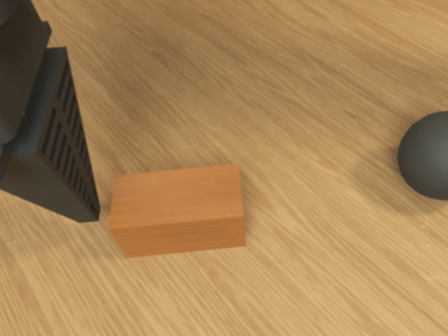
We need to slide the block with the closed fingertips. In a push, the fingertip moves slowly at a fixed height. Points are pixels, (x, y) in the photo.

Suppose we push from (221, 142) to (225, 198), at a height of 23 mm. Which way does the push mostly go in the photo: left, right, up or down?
down

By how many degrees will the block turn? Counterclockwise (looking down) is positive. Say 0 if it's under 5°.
-26
